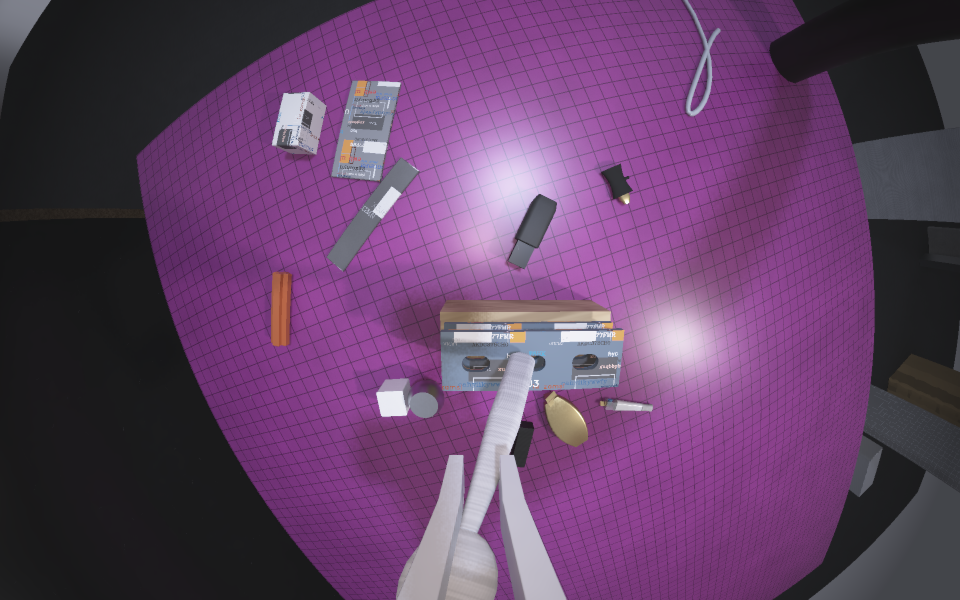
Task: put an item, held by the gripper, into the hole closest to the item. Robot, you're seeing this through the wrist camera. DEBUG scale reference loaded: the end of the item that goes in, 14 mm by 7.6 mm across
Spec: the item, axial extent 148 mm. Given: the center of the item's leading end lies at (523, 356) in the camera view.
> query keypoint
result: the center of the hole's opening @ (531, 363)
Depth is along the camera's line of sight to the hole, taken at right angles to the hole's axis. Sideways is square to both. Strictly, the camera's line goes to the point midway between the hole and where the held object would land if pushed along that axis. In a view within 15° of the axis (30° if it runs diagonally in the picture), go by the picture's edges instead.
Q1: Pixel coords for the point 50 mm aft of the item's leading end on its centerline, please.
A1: (505, 417)
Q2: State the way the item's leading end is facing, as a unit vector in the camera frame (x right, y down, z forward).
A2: [0.25, -0.40, 0.88]
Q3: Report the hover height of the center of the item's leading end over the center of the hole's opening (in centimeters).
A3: 0.45 cm
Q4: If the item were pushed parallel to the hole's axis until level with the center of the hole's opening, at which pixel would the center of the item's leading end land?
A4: (522, 353)
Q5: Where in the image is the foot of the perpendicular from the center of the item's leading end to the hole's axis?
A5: (532, 366)
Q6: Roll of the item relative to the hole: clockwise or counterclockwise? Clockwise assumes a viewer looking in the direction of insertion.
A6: Clockwise
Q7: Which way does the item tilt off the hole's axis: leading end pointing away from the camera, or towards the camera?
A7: Towards
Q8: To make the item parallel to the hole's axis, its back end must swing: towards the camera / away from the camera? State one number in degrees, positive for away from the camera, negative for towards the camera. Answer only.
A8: -9
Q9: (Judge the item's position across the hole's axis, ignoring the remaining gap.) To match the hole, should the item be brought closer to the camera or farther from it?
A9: Farther
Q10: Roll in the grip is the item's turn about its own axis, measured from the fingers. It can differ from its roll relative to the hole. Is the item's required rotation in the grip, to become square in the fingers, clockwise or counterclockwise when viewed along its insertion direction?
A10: Counterclockwise
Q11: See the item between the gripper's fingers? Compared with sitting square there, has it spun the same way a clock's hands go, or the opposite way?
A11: It has spun the same way as a clock's hands, by 8°.
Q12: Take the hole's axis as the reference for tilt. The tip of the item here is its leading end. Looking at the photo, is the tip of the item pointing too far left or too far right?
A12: It's pointing too far right.
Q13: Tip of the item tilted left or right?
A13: Right
